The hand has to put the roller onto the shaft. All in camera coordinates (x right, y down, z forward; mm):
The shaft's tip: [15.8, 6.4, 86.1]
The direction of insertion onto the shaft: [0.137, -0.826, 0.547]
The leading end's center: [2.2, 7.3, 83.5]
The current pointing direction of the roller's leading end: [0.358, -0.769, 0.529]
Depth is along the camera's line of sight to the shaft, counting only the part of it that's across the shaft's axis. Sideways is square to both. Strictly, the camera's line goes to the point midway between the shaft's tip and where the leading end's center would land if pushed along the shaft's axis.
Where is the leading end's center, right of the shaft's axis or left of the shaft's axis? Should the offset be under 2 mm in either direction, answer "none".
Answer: Left

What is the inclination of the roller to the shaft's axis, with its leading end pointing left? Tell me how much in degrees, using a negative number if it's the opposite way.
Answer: -13.1

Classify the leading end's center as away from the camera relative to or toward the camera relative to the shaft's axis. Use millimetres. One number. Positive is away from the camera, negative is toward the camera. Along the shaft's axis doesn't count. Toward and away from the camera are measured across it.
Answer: -2.3

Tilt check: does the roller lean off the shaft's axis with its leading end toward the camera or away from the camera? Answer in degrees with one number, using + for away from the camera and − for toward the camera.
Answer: 1.5
